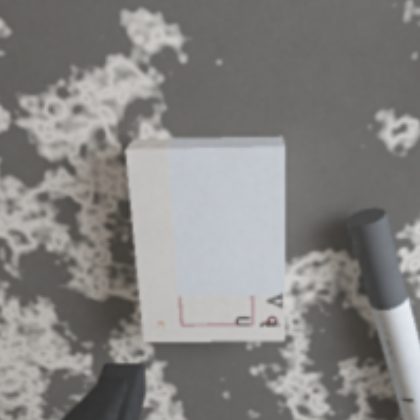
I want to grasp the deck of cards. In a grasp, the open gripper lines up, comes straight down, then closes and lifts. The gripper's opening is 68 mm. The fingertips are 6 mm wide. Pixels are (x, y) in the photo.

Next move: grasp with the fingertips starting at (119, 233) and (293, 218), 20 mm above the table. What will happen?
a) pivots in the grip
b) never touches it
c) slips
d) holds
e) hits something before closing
b
